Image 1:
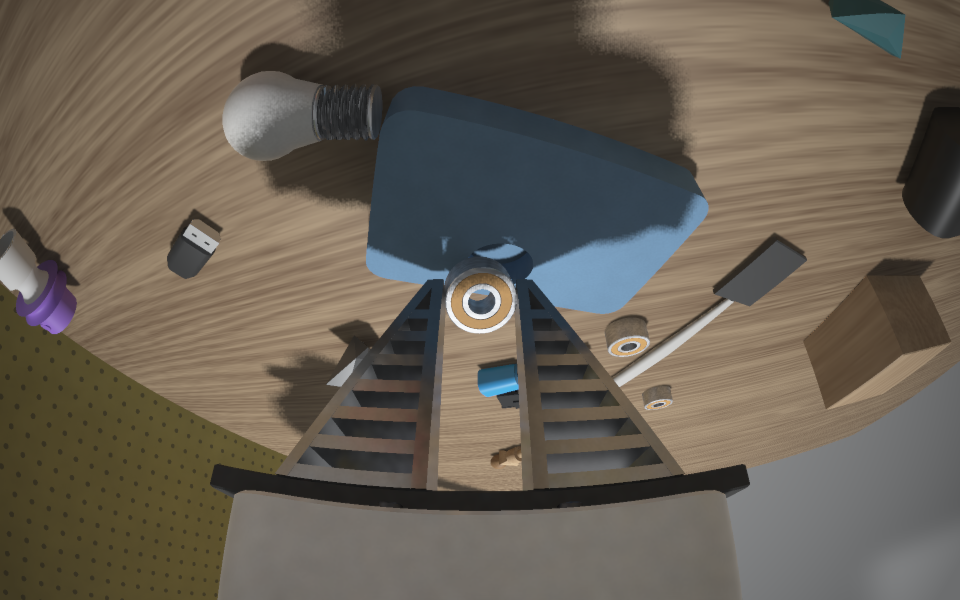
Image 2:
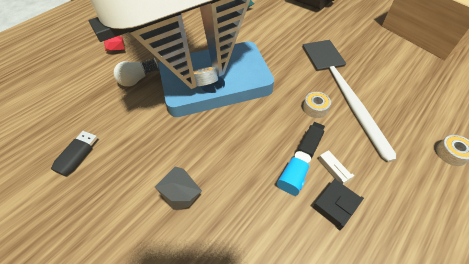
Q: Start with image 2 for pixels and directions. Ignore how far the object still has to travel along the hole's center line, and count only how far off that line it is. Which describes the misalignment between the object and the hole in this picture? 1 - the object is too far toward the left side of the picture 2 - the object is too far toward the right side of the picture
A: 1
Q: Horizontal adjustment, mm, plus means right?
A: 5.7 mm
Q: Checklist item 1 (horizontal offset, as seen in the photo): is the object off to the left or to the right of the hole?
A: Left
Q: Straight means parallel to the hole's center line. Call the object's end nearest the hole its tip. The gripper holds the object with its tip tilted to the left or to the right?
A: The tip is tilted to the right.
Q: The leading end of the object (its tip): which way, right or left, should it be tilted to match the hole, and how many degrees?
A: Left, 6°
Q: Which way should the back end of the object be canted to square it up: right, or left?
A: It should be canted right.
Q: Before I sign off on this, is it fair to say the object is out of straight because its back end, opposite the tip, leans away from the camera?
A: Yes
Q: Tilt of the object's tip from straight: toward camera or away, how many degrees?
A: Toward, 31°
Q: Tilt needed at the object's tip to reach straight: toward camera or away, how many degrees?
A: Away, 31°
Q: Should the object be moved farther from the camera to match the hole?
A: Yes
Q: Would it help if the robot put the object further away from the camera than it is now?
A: Yes
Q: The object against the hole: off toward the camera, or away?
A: toward the camera
